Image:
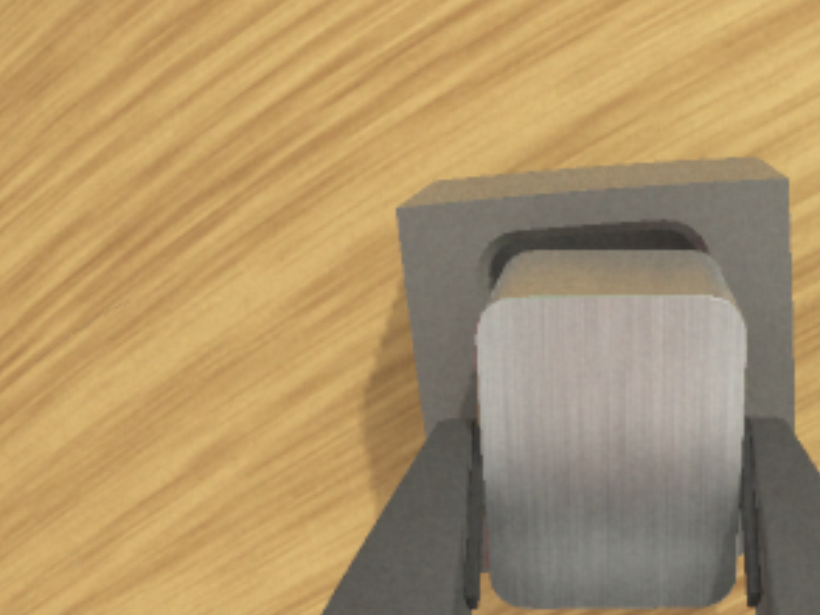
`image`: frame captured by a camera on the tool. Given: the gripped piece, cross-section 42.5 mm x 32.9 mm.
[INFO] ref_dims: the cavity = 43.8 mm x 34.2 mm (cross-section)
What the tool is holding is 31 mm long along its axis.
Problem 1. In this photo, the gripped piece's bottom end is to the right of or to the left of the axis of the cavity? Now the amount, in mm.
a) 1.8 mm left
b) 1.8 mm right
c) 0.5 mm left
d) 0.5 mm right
b
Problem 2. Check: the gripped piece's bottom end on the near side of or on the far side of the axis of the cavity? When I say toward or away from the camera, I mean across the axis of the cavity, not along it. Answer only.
Near side
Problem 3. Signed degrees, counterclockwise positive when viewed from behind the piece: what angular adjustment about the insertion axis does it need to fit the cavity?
+4.0
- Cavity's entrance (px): [601, 367]
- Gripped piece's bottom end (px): [612, 386]
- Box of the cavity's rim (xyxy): [484, 229, 709, 495]
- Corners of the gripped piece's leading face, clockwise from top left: [499, 251], [723, 249], [715, 513], [510, 514]
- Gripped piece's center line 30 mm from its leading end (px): [611, 460]
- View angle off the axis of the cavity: 16.5 degrees
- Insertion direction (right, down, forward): [-0.01, -0.38, 0.93]
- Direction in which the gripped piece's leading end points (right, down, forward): [-0.01, -0.39, 0.92]
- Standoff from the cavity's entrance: 14.0 mm
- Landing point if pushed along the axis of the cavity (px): [612, 361]
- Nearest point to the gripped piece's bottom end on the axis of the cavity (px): [600, 393]
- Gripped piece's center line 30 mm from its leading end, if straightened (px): [612, 458]
